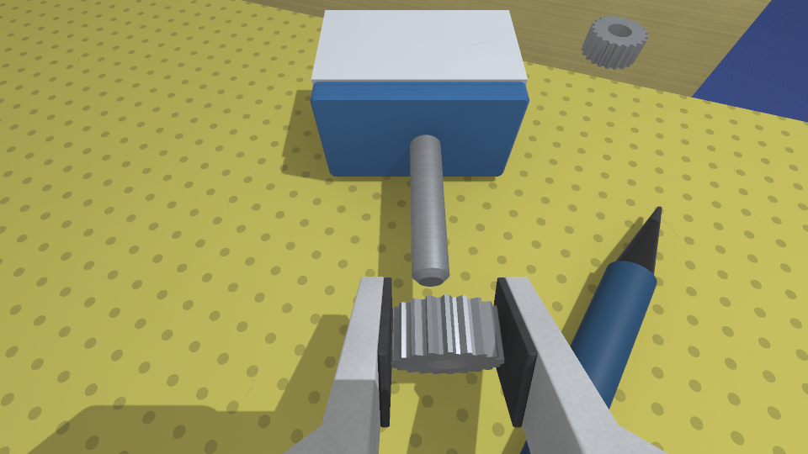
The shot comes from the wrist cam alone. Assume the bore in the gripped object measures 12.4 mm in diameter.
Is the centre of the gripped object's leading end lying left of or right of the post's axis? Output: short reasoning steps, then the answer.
Leading end at (443,313), post at (430,281)
Gap along the axis ≈ 10.7 mm
Pushed straight on, it lands at (441,277)
Its miss has a component of 10.6 px right
Scale that way ≈ 3.39 px/mm
Offset = 10.6 / 3.39 = 3.1 mm
=> Right
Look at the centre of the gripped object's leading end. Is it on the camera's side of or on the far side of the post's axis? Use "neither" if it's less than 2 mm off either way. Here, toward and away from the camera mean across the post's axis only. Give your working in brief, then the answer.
Leading end at (443,313), post at (430,281)
Gap along the axis ≈ 10.7 mm
Pushed straight on, it lands at (441,277)
Its miss has a component of 4.3 px towards the camera
Scale that way ≈ 1.31 px/mm
Offset = 4.3 / 1.31 = 3.3 mm
=> Camera's side
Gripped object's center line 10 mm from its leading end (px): (445,350)
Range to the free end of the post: 11.0 cm
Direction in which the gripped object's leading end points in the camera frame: [0.00, -0.86, 0.51]
